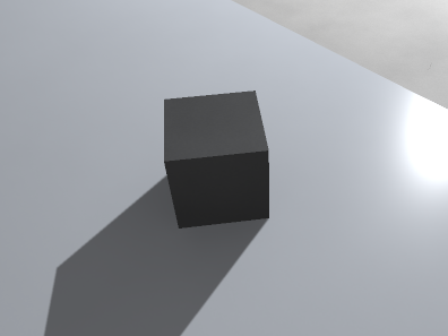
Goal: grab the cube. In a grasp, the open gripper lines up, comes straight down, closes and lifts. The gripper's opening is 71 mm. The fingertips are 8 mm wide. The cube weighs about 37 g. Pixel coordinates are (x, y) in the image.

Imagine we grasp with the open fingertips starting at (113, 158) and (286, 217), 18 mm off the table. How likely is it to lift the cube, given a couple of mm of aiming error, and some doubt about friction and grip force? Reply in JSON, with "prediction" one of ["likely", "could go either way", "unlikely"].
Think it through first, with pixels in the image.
Way in: clear.
The fingers overlap it by 16 mm from their tips.
They meet a corner or a slope.
That's too steep for friction to hold.
Answer: {"prediction": "unlikely"}
